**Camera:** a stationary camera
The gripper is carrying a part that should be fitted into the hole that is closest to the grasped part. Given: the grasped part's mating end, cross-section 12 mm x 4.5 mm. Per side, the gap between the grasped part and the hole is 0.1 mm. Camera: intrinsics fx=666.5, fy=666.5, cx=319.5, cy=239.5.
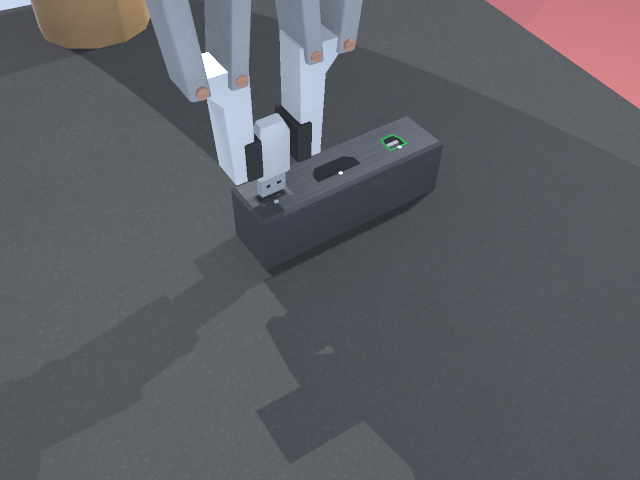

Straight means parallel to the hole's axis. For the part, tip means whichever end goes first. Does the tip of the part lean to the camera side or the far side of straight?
It leans to the far side, by 5°.
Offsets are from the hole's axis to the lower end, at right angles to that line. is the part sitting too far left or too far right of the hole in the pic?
too far right
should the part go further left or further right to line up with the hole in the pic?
further left
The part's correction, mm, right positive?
-0.7 mm
